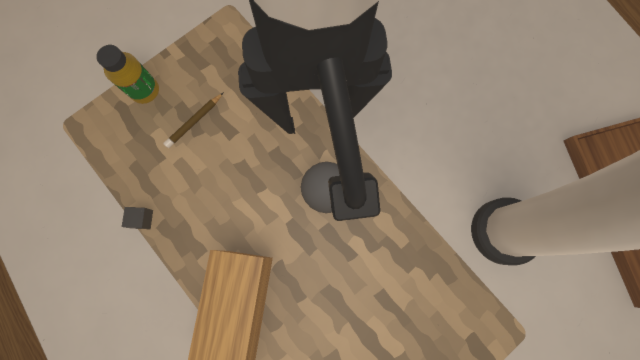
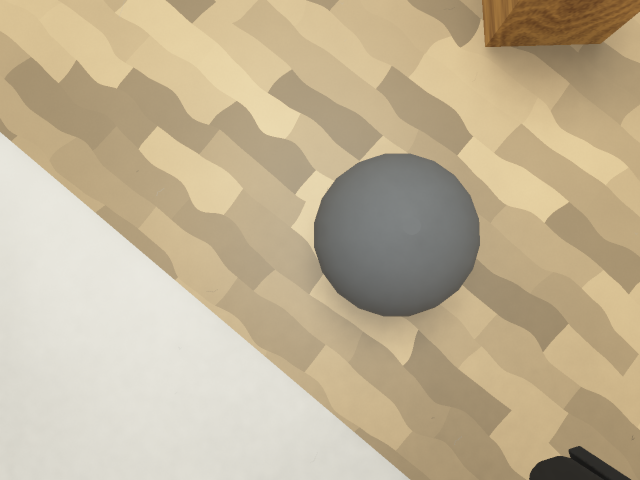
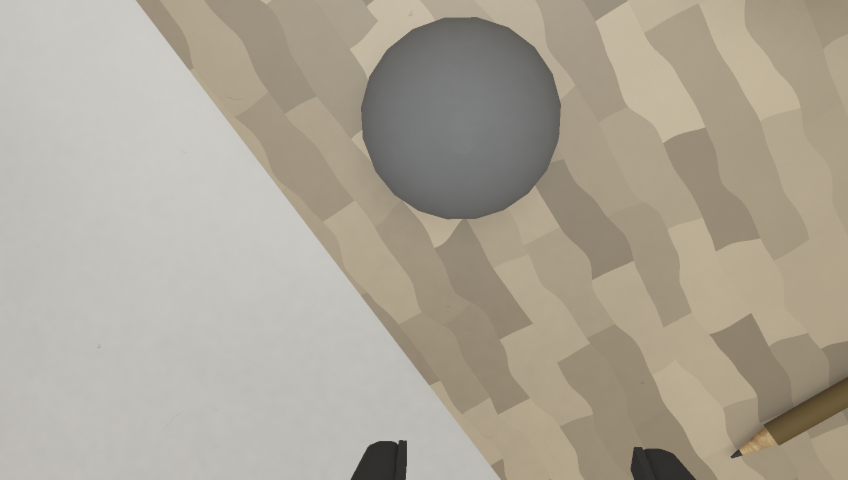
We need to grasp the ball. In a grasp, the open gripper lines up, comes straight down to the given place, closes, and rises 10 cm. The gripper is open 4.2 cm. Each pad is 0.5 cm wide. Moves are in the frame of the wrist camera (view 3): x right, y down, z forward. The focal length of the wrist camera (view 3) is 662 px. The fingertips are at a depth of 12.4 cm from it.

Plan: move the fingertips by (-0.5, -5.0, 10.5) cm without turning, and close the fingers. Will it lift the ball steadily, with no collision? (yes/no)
no

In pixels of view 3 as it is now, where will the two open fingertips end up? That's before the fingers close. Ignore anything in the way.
(399, 209) and (520, 211)

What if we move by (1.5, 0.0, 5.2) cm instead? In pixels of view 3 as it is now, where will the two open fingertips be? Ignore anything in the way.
(467, 388) and (625, 393)
